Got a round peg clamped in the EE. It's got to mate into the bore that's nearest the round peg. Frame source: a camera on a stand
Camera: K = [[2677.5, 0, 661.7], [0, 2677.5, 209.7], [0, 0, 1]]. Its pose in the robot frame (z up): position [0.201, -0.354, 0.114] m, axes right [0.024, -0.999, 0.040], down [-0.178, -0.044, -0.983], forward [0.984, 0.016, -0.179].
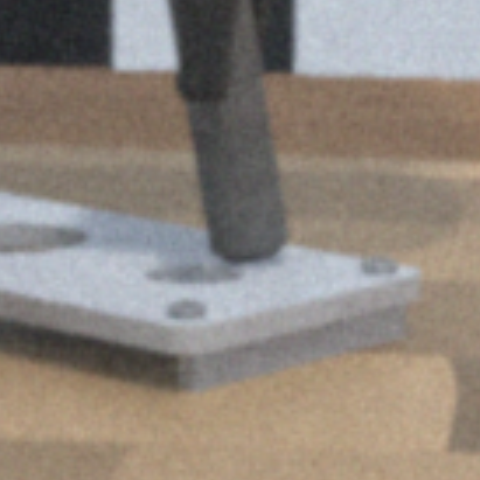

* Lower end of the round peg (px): [252, 255]
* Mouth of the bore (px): [193, 273]
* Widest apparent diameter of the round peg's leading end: 55 px
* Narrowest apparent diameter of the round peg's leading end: 15 px
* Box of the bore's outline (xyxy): [144, 263, 242, 283]
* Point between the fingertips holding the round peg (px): [217, 94]
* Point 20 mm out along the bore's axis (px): [194, 134]
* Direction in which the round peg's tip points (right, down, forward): [0.12, 0.95, 0.27]
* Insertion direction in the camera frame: [-0.04, 0.98, 0.18]
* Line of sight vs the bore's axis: 78°
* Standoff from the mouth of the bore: 0.9 mm
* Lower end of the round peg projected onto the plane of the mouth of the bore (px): [252, 261]
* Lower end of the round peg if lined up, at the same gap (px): [193, 267]
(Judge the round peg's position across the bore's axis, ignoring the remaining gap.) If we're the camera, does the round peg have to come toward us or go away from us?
toward us
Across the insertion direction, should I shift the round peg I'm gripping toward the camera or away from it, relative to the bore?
I should shift it toward the camera.
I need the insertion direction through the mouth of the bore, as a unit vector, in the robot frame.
[0.00, 0.00, -1.00]
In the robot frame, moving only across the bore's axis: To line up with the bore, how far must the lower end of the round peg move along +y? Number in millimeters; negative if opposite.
6.6
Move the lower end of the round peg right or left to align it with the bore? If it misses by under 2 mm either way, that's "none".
Left
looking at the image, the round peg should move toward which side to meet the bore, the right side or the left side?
the left side
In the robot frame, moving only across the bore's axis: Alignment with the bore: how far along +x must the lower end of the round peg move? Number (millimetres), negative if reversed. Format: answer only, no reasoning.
-10.2
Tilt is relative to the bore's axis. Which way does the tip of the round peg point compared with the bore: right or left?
Right
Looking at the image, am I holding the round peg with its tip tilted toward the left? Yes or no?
No
